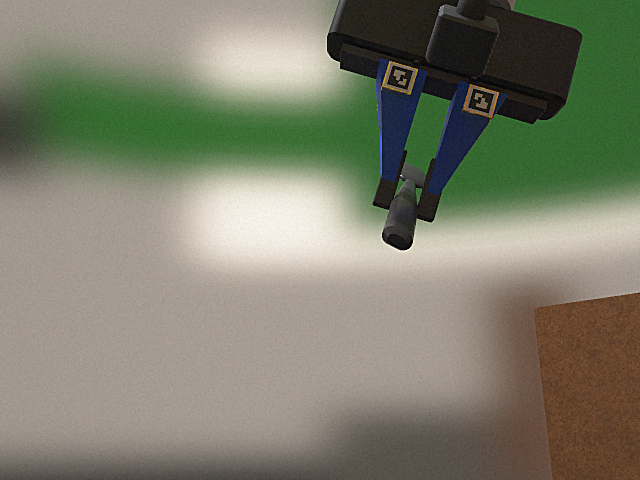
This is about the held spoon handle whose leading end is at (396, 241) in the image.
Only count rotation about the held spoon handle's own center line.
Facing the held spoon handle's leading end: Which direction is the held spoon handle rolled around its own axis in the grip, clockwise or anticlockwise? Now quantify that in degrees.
11° clockwise
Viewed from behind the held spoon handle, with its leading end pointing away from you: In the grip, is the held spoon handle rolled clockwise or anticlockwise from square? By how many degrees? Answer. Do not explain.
11° anticlockwise
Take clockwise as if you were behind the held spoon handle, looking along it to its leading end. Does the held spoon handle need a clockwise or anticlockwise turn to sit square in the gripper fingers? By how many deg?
11° clockwise
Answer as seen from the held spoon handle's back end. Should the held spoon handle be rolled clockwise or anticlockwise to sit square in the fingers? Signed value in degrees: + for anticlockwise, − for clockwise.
-11
